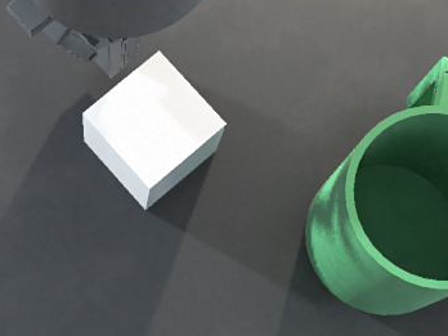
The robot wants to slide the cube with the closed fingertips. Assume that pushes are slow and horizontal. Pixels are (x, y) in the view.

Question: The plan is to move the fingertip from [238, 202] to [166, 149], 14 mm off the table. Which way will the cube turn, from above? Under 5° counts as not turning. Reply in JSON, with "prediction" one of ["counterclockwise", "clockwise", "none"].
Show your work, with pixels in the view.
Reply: In the view, it goes mostly left.
The center of mass is at [152, 132]. Projected to the push's height, it's at [151, 138].
The push's line passes through the center of mass.
Pushing left, through the center of mass, slides it with almost no turn.
Answer: {"prediction": "none"}
